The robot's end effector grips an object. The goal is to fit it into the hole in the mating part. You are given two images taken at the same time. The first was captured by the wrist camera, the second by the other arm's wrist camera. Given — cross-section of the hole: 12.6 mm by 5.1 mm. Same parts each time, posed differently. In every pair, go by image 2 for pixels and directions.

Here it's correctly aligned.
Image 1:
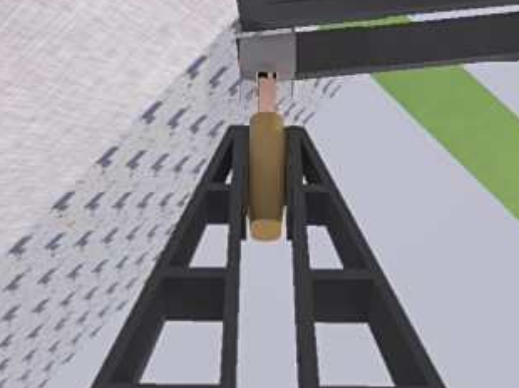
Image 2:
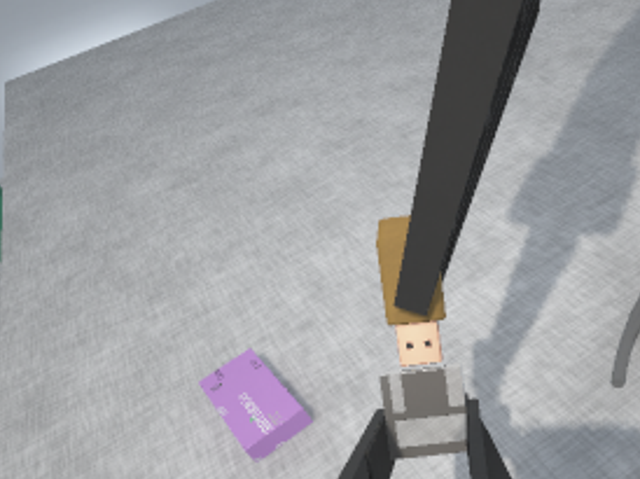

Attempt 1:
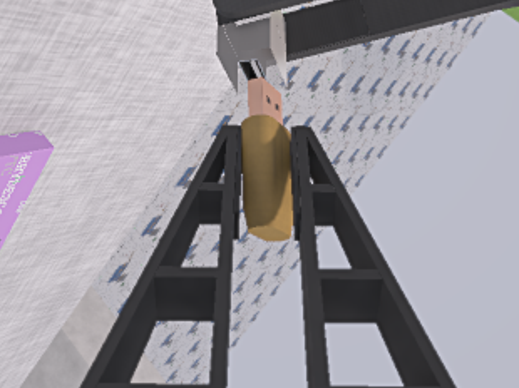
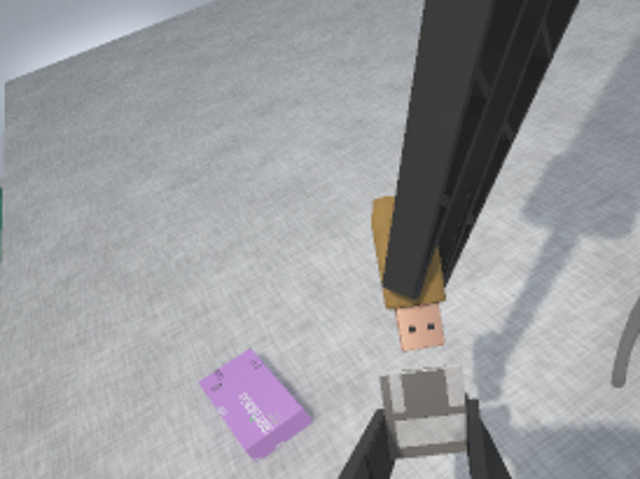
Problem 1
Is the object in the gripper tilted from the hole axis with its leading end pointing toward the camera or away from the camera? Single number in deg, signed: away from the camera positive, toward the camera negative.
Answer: 0

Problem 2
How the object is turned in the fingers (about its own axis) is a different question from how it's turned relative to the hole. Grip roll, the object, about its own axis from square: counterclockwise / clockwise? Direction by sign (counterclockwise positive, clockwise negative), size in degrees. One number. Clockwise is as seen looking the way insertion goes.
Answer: +29

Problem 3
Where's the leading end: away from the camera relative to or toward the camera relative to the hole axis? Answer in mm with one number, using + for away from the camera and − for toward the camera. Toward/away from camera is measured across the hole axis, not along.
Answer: -4

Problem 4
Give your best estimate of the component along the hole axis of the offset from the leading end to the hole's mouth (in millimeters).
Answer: 6 mm

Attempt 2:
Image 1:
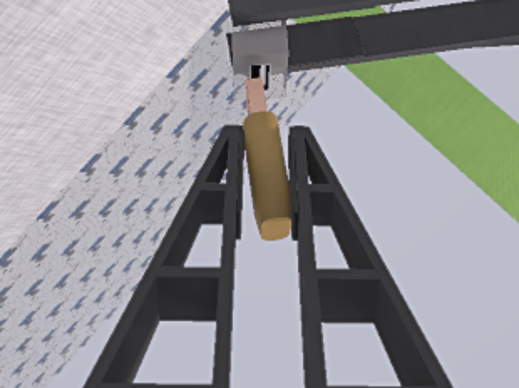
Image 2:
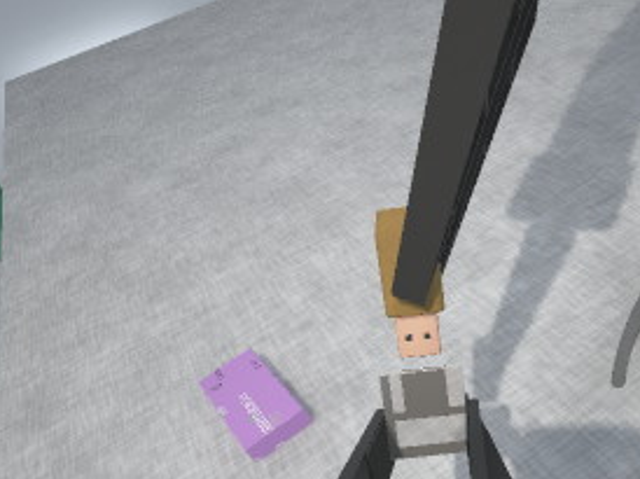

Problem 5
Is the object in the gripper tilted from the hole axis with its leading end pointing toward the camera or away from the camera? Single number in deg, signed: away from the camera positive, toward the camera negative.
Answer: +6

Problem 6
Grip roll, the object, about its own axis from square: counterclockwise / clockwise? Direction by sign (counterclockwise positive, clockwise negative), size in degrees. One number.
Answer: 0

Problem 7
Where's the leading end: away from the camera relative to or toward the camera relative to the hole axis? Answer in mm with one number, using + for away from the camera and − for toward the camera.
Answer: +2

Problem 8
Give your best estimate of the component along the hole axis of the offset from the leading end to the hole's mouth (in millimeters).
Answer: 4 mm

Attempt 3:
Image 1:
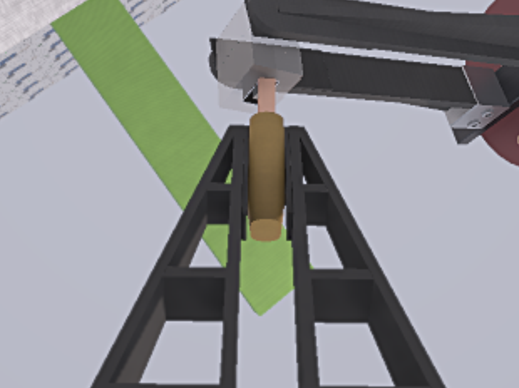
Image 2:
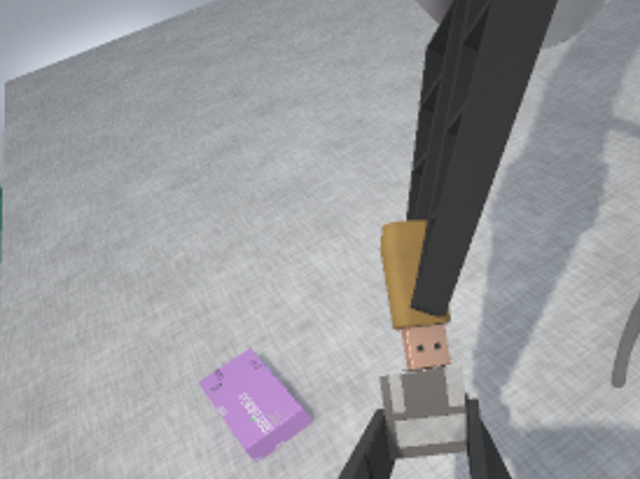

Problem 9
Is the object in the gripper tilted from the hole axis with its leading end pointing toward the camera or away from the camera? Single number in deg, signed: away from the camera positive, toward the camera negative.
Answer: -4

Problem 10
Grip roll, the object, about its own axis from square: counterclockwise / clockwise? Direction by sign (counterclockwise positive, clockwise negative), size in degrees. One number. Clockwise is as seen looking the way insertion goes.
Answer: 0

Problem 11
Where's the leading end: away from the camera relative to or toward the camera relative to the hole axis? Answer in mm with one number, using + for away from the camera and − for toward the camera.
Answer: -1

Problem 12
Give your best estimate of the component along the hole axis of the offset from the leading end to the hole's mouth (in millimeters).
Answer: 0 mm

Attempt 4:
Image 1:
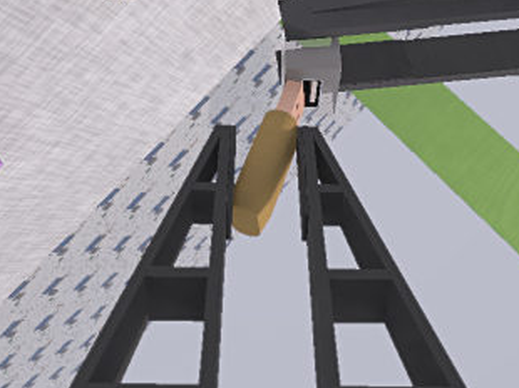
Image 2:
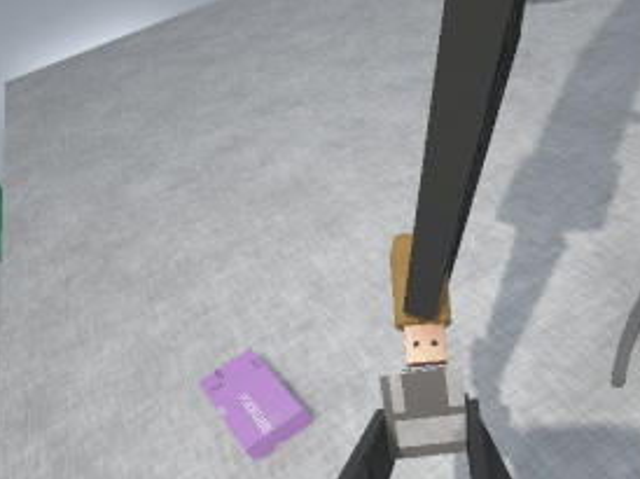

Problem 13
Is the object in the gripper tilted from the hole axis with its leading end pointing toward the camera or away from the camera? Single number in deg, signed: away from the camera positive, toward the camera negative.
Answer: -19

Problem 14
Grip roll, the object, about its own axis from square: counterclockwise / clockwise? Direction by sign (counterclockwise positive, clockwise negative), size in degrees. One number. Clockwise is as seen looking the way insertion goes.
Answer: +5

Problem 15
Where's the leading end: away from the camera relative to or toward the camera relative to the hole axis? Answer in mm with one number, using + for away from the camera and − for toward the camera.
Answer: +4

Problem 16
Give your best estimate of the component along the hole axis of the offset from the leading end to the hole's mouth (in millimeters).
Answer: 1 mm

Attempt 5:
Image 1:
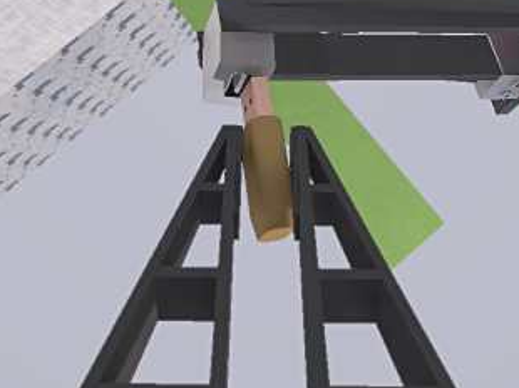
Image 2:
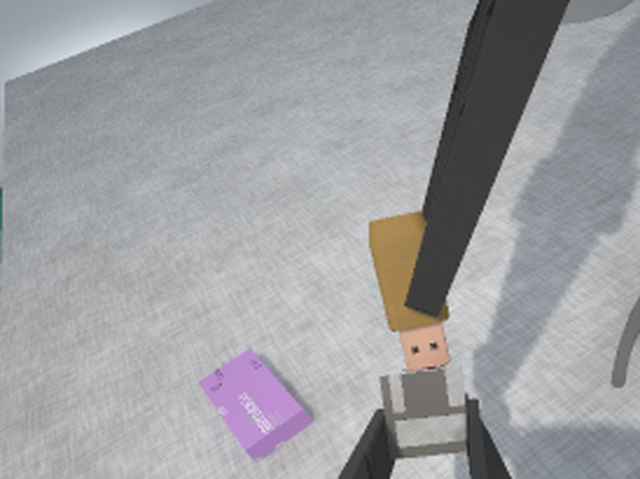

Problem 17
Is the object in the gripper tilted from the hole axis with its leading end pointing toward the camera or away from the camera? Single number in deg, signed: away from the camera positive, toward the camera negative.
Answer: +8

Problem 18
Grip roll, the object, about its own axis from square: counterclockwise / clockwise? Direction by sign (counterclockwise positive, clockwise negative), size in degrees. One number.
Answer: -15

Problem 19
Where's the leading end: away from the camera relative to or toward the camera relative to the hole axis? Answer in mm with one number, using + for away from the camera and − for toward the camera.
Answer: -4

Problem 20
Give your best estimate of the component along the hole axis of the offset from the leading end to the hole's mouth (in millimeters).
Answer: 1 mm
